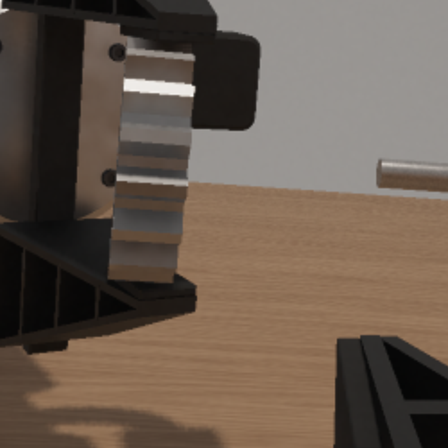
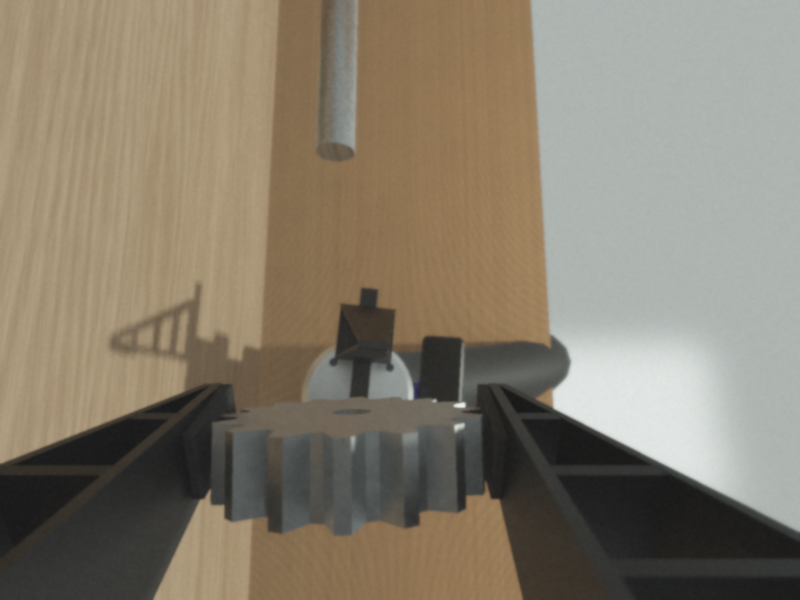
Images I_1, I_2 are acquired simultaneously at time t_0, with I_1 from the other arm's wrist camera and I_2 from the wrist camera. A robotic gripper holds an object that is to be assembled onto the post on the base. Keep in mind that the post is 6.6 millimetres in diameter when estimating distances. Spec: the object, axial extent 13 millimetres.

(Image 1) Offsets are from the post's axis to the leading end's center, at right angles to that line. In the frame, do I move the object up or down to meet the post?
up

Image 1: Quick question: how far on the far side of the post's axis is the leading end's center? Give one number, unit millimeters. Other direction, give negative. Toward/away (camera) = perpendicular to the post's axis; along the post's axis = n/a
-16.9

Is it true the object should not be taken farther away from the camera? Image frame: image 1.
No

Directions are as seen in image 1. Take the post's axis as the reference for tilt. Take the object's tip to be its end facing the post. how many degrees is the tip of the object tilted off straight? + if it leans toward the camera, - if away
-5°

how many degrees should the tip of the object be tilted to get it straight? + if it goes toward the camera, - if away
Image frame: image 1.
+5°

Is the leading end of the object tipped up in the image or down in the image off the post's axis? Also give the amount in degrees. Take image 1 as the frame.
0 deg
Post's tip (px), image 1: (378, 172)
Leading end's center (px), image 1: (180, 162)
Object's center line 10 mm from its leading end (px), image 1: (131, 158)
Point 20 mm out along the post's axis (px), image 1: (290, 166)
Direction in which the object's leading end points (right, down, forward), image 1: [0.99, 0.08, 0.15]
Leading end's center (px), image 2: (351, 411)
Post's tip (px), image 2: (335, 152)
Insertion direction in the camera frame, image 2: [0.00, -0.98, 0.18]
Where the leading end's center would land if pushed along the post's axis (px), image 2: (355, 192)
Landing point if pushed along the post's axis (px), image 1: (393, 177)

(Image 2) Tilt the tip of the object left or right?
Right

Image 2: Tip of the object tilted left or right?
Left
